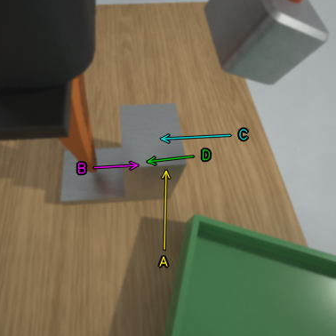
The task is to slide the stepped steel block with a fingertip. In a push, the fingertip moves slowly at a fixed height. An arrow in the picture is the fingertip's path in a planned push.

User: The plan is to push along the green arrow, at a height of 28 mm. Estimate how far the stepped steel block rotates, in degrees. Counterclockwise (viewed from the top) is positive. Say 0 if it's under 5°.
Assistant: 0
